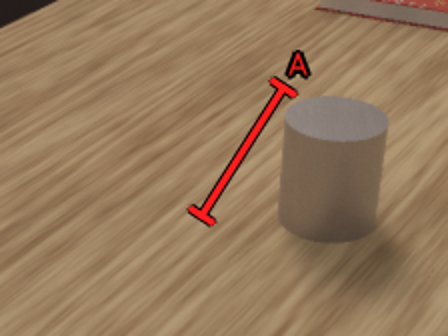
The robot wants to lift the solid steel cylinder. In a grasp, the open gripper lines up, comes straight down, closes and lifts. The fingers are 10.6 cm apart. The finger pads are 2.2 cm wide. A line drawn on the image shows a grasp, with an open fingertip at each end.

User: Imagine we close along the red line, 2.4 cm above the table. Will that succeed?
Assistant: No
